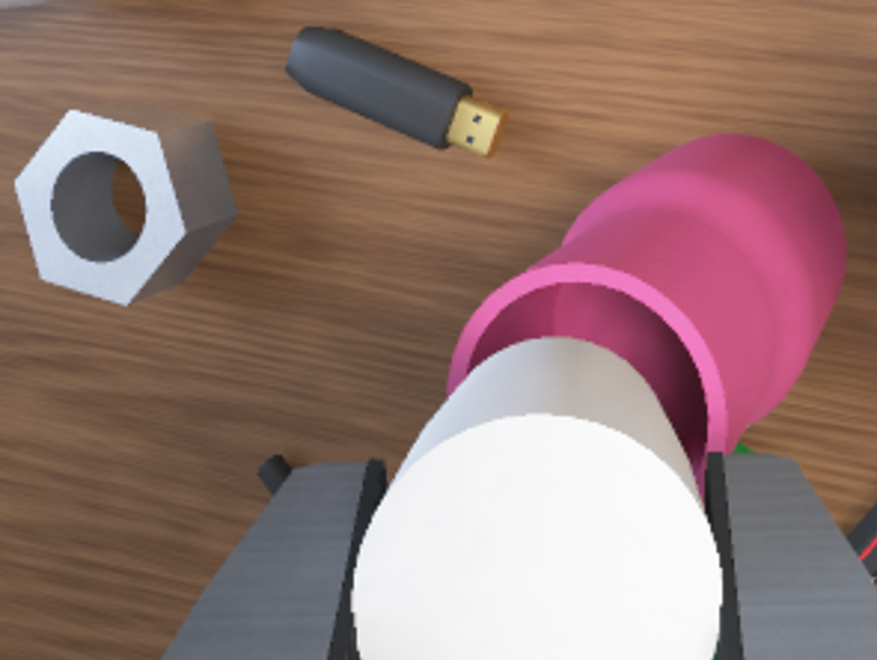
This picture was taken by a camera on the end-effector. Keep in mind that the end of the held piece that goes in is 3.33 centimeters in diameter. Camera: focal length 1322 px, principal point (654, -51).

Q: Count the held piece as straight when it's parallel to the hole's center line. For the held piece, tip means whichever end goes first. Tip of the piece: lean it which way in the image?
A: Right

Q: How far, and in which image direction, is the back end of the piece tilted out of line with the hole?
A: 17° to the right

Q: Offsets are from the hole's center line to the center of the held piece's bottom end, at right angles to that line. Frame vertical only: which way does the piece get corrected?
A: Toward the top

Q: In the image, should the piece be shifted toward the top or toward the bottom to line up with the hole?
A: Toward the top
